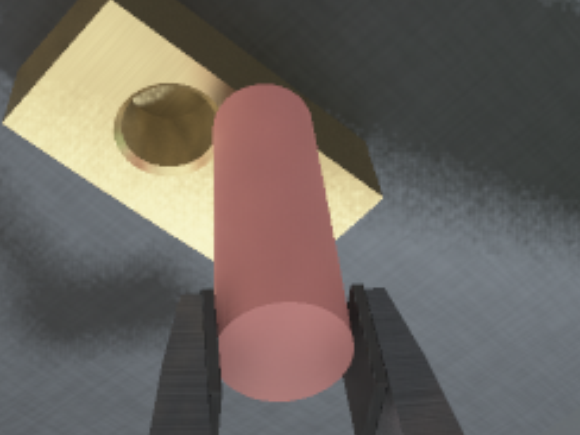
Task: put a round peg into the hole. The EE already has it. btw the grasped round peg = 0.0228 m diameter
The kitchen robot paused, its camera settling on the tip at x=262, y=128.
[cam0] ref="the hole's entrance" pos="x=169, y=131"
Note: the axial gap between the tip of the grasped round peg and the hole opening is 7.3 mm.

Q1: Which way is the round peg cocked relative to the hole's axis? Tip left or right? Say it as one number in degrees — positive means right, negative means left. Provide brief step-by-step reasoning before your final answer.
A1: Tip at x=262, y=128
50 mm back along its center line: x=275, y=262
If it were straight, that would be at x=285, y=272
The difference has a component of 8.9 px left
At about 5.43 px/mm, that's 8.9 / 5.43 = 1.6 mm
Its back end leans asin(1.6 / 50) = 2° that way, so its tip points right
So: 2

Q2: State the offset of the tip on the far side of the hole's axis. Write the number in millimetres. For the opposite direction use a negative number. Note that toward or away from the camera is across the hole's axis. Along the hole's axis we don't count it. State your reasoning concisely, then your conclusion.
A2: Tip at x=262, y=128, hole at x=169, y=131
Gap along the axis ≈ 7.3 mm
Pushed straight in, it lands at x=260, y=111
Its miss has a component of 12.5 px to the near side
Scale that way ≈ 3.55 px/mm
Offset = 12.5 / 3.55 = 3.5 mm
So: -3.5

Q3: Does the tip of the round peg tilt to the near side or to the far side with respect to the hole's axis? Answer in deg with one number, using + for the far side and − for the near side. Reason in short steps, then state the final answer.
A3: If it were straight, the round peg would be seen about 33° from end-on
It's seen about 30° from end-on
Its back end leans 33 - 30 = 3° to the near side, so its tip points to the far side
So: 3
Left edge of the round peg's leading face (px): x=213, y=131
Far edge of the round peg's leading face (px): x=264, y=169
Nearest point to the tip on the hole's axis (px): x=169, y=148
